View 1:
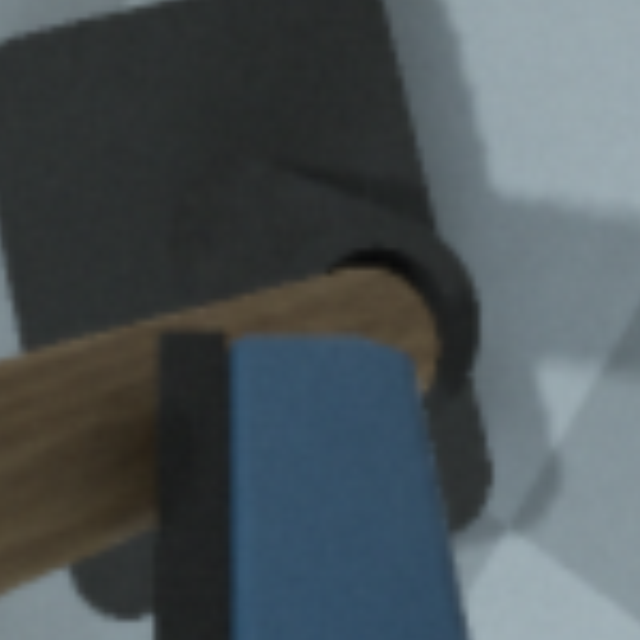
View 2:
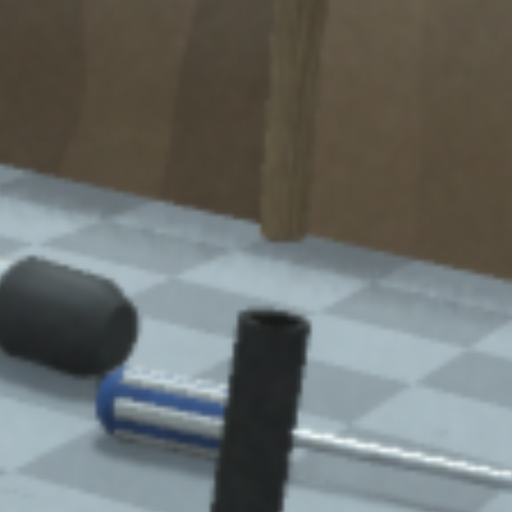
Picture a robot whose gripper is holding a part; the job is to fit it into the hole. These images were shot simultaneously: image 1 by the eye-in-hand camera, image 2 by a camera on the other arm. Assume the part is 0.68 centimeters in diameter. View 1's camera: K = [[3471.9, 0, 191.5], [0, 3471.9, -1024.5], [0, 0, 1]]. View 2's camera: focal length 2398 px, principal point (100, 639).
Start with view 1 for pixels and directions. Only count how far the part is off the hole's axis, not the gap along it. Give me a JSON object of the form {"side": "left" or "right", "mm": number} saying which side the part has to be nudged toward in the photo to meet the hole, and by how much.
{"side": "right", "mm": 1.9}

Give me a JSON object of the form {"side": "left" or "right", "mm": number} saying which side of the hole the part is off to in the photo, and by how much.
{"side": "left", "mm": 1.9}

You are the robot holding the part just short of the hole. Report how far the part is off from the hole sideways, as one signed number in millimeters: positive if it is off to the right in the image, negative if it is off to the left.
-1.9 mm

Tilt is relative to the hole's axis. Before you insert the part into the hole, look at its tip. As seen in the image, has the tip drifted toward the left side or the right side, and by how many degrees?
The right side, 21 degrees

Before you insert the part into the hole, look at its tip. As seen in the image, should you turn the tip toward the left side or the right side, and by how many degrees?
The left side, 21 degrees
